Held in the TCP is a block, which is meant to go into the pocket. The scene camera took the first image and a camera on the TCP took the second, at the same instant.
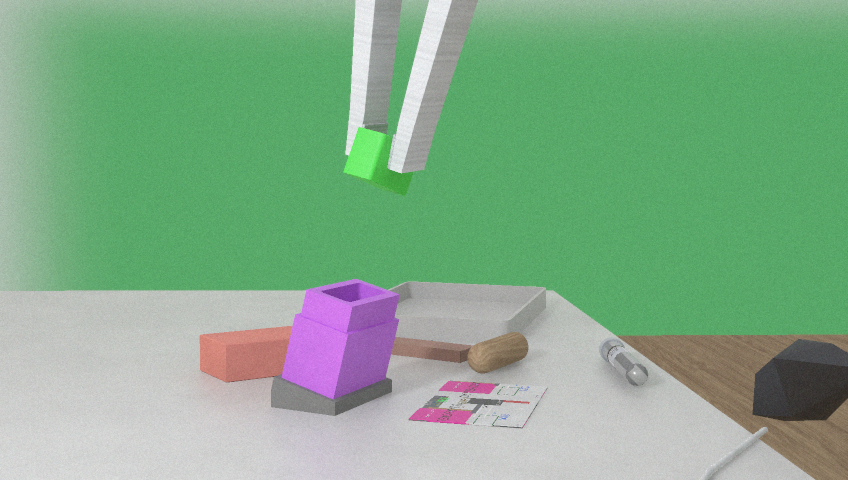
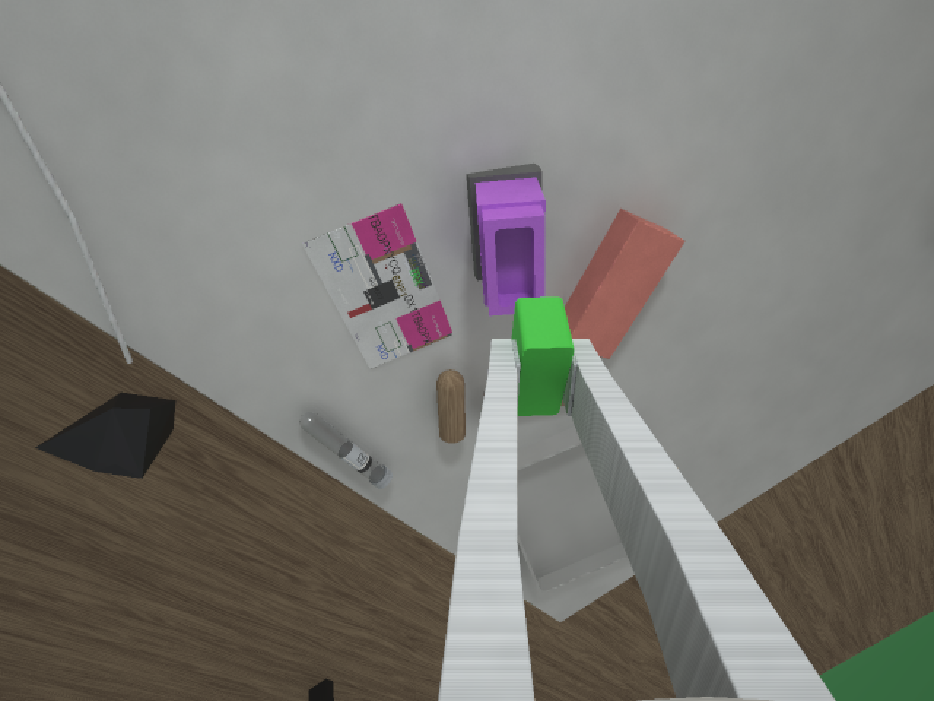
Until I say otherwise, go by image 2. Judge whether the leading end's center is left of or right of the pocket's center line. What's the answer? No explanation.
right

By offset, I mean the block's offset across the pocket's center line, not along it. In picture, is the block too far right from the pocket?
Yes

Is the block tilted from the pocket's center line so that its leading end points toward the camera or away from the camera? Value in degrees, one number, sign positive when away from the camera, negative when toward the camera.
-14.0

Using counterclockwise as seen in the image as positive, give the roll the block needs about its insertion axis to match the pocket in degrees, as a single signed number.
4.7

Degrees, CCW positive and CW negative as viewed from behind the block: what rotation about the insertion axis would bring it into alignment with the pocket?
4.7°

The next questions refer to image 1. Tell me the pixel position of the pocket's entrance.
[354, 292]

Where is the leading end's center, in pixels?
[375, 184]

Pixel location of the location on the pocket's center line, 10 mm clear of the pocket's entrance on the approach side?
[358, 273]

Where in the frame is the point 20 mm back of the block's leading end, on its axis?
[388, 145]

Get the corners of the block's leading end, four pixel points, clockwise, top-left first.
[341, 171], [369, 179], [407, 197], [380, 189]

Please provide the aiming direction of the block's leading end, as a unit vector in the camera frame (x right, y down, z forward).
[-0.32, 0.95, -0.03]

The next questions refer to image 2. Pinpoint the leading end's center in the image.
[533, 335]

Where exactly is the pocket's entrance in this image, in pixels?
[515, 268]

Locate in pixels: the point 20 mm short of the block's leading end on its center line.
[541, 377]

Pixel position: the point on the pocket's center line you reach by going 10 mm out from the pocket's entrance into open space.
[517, 278]

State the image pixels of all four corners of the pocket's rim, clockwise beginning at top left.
[494, 229], [534, 226], [534, 304], [498, 307]

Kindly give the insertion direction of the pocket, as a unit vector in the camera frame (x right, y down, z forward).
[-0.01, -0.57, 0.82]

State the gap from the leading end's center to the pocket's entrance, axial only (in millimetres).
54.9 mm

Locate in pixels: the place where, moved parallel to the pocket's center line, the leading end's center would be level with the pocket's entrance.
[519, 268]

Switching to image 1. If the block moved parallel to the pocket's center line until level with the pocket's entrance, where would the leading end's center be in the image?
[351, 290]

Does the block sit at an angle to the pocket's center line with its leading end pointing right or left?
left

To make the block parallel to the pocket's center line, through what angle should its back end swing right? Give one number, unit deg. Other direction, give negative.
-5.9

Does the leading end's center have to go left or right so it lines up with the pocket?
right

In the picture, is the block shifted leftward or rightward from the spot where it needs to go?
It's shifted leftward.
